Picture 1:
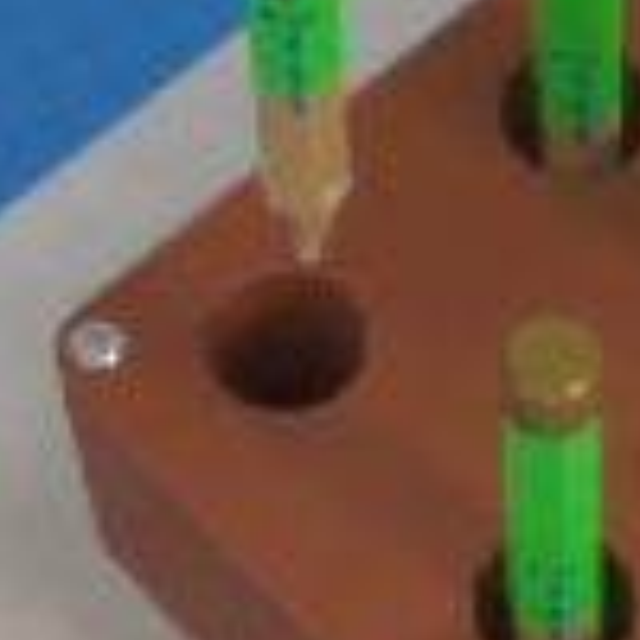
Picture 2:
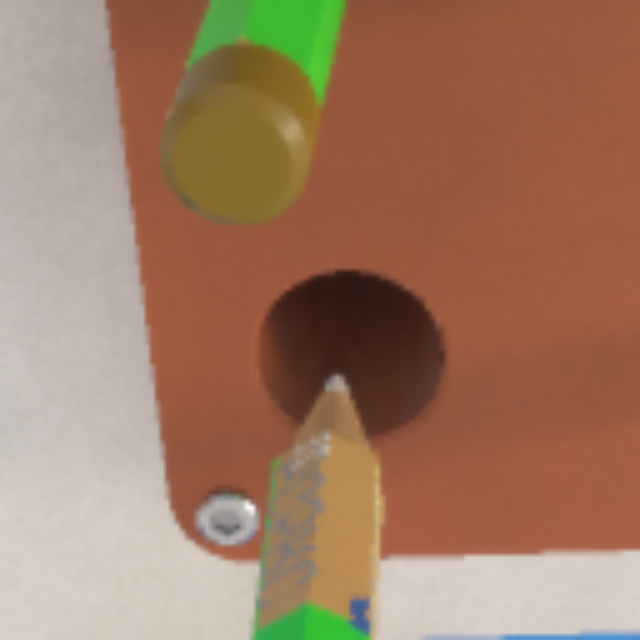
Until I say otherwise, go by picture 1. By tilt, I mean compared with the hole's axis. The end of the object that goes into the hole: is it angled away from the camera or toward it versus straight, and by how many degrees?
Away from the camera, 2°
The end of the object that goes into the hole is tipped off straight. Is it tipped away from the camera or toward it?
away
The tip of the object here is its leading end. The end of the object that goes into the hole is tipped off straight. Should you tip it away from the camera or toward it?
toward
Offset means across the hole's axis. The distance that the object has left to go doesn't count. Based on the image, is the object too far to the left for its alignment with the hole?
No
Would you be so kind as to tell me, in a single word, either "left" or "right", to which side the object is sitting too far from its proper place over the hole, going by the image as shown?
right
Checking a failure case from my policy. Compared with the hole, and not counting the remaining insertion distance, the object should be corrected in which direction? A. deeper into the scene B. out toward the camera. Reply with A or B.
B
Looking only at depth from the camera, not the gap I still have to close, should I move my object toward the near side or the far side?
Toward the near side.
